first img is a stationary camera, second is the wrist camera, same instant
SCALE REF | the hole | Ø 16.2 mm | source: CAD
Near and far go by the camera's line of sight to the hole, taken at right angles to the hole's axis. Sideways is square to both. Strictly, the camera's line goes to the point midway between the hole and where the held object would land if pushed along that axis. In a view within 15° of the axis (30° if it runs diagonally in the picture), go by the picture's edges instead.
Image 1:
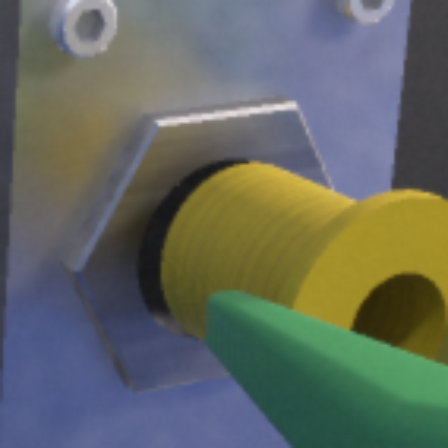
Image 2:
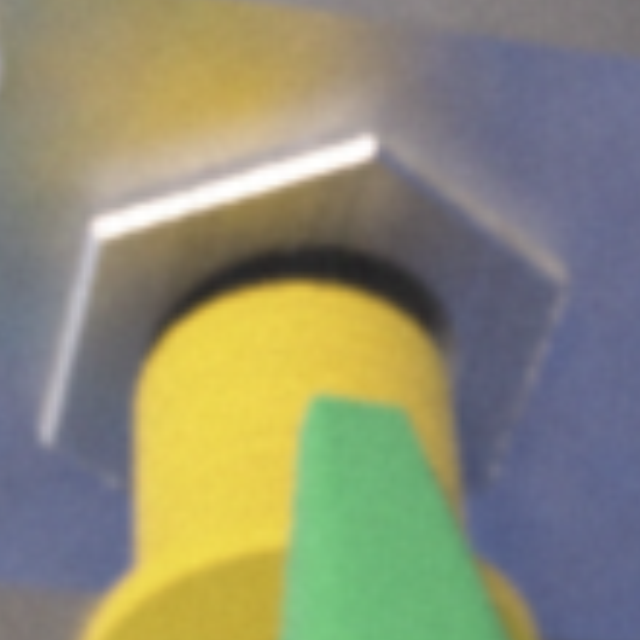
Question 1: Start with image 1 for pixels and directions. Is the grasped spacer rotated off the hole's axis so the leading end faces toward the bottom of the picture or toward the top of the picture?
Down

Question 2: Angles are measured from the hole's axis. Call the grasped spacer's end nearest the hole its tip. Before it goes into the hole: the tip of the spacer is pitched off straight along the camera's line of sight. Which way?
Away from the lens

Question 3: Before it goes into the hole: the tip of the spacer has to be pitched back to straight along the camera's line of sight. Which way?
Toward the lens
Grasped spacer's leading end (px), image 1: (240, 254)
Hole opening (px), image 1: (218, 249)
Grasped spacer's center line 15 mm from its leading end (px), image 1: (349, 307)
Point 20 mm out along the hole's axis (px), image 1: (361, 333)
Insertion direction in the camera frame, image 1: [-0.46, -0.32, 0.83]
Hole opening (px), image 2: (301, 370)
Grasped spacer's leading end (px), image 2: (292, 410)
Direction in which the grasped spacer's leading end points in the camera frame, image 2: [0.00, -0.72, 0.69]
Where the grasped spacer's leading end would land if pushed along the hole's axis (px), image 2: (287, 369)
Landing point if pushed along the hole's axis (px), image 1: (219, 241)
